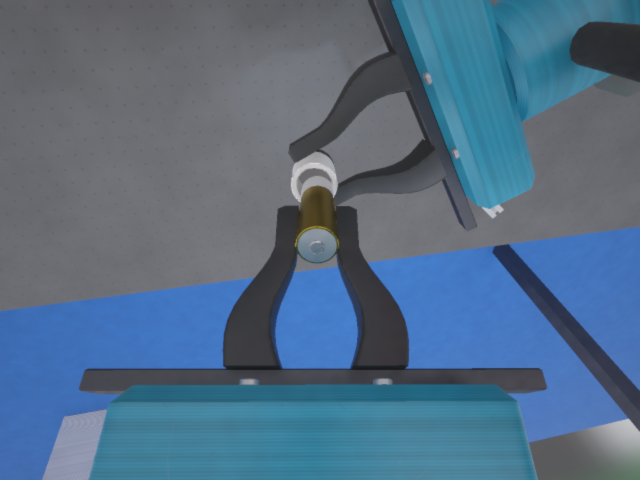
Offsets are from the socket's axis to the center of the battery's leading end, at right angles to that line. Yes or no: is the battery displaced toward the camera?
No
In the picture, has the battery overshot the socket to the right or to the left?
It has overshot to the right.
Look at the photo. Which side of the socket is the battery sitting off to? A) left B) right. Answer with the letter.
B
